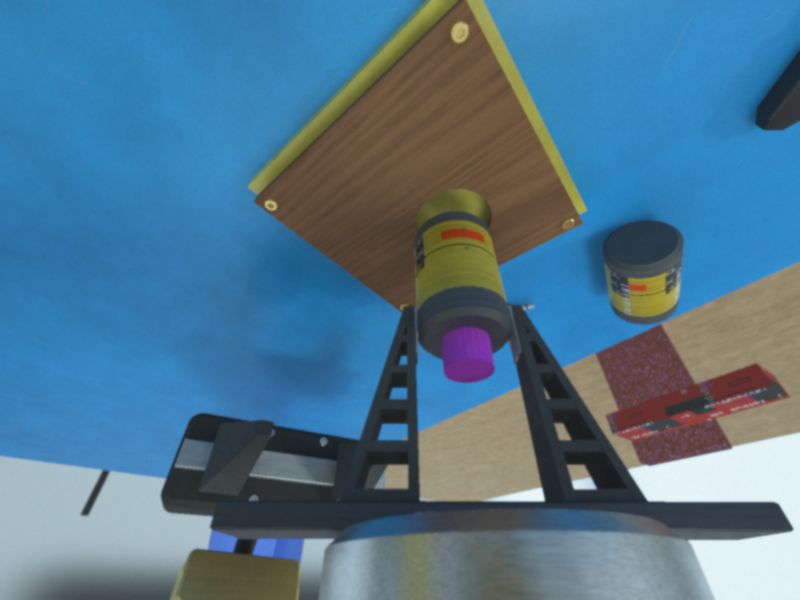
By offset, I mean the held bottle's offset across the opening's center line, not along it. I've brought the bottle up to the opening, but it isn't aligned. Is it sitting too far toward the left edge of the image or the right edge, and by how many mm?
The left edge, 2.1 mm
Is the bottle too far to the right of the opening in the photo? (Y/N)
N
